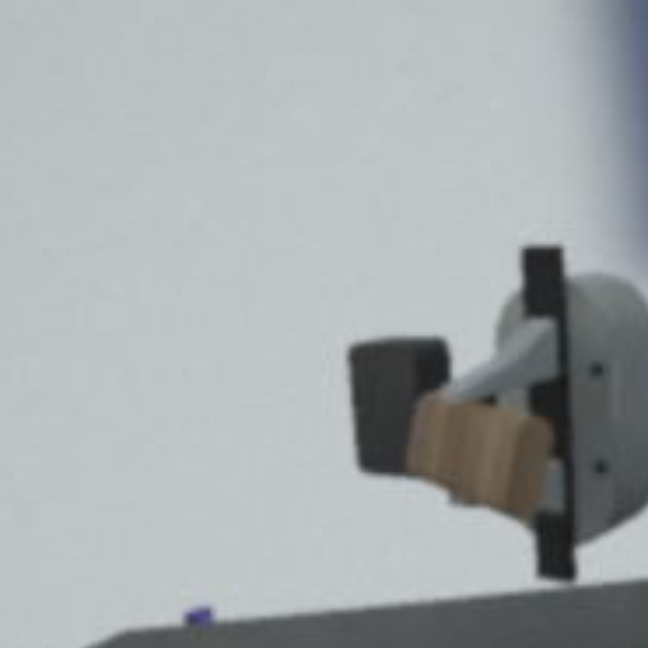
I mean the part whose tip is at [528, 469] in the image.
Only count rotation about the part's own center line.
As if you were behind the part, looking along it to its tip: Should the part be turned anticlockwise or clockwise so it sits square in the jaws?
clockwise
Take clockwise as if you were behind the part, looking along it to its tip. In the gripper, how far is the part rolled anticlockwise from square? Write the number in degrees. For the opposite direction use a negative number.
17
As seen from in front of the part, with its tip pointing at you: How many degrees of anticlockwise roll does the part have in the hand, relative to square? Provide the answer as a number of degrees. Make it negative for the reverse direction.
-17
